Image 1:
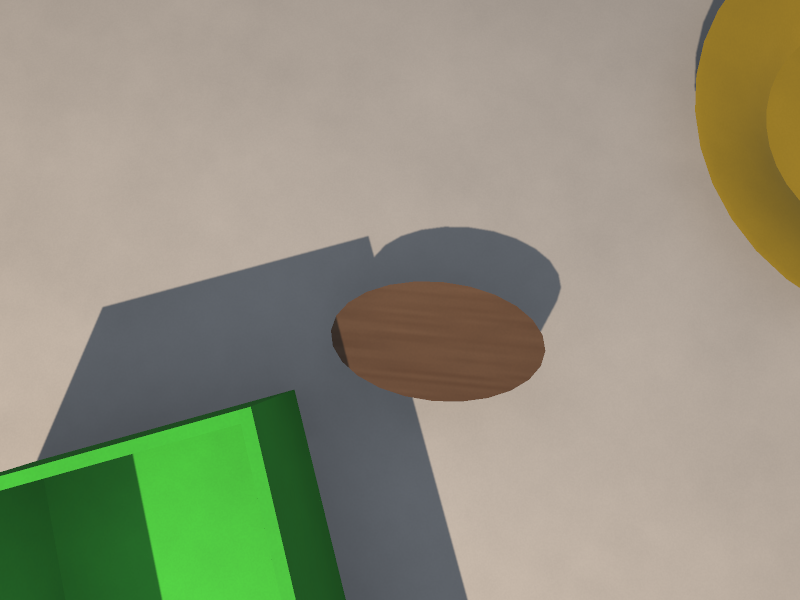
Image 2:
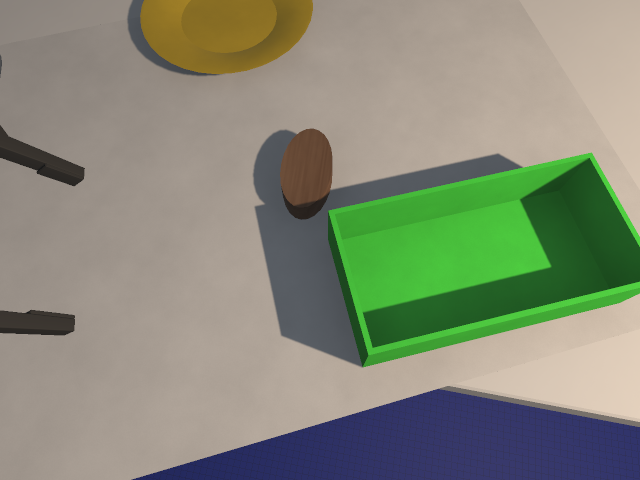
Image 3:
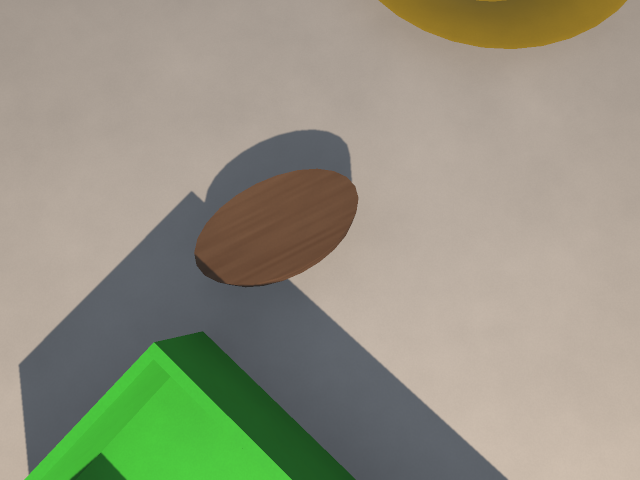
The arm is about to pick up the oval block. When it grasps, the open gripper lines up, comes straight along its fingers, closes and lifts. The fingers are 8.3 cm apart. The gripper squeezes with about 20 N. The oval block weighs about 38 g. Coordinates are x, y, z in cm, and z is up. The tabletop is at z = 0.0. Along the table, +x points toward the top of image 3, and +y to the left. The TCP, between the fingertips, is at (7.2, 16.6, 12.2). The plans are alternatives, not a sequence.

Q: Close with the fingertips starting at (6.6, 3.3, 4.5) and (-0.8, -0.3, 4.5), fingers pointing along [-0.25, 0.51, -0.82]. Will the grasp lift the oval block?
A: No.

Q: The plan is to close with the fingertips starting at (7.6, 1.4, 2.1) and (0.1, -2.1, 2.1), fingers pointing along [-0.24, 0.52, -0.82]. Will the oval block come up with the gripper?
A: Yes

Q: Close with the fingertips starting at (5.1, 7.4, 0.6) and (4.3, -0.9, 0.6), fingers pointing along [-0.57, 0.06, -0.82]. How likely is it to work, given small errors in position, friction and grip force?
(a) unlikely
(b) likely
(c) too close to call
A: a

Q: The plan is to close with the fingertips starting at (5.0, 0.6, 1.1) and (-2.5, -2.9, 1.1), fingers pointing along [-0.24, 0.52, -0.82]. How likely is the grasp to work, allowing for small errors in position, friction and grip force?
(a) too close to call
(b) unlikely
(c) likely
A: b

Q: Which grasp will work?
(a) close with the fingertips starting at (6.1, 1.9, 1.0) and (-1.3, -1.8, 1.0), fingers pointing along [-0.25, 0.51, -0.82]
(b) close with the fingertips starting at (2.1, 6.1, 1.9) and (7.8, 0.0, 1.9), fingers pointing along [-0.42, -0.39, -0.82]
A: (a)

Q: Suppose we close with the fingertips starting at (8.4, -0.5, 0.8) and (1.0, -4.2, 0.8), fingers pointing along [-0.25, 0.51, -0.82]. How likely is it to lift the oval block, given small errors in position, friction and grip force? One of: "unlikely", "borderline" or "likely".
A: likely

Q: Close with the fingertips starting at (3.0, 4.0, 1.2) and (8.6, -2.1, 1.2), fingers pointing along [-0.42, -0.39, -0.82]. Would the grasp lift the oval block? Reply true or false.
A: false

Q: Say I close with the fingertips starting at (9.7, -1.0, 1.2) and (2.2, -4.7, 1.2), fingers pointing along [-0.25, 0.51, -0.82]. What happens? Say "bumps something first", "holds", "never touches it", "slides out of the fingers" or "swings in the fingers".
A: slides out of the fingers

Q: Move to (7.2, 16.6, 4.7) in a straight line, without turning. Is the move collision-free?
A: Yes.

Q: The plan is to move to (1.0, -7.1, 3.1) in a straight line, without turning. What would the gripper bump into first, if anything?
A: Nothing

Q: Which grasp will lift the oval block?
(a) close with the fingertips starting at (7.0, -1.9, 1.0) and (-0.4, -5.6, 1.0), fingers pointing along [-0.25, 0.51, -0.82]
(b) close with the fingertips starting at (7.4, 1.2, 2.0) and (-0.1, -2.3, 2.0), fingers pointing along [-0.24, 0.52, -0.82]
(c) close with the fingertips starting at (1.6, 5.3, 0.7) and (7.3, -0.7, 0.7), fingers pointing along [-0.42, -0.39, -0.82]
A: (b)

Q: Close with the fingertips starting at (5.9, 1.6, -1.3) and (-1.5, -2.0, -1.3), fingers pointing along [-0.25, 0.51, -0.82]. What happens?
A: A finger hits the table on the way in.

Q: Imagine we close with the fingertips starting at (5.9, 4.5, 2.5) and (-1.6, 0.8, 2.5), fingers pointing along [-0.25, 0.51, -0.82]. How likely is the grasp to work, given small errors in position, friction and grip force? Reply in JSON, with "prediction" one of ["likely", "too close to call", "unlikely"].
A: {"prediction": "too close to call"}
